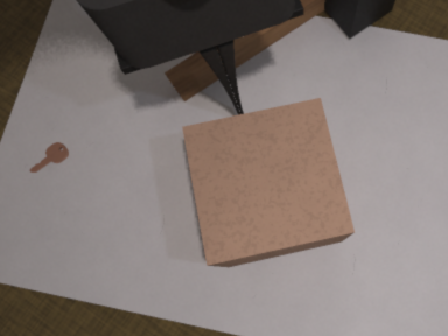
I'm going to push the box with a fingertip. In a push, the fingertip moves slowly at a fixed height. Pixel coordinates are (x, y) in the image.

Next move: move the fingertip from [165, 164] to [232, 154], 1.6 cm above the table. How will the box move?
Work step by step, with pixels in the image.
In the image, it goes mostly right.
The center of mass is at [270, 190]. Projected to the push's height, it's at [272, 196].
The push's line passes above the center of mass.
Pushing right, above the center of mass, turns it clockwise.
Answer: It slides, and turns clockwise by about 15° (seen from above).
